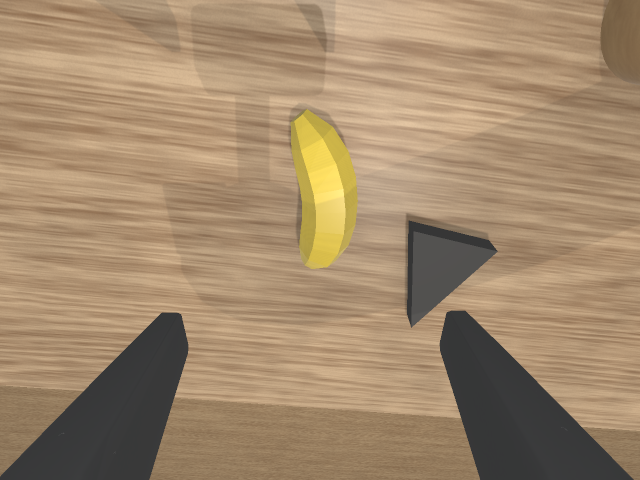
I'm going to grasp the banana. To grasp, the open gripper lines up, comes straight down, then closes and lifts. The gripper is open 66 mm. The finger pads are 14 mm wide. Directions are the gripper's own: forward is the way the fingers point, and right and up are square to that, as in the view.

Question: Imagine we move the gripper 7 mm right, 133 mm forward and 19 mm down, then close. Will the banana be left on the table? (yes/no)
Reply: no

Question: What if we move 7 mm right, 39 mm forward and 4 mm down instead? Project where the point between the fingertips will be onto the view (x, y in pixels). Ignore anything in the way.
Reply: (334, 259)

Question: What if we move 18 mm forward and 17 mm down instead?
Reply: (314, 329)
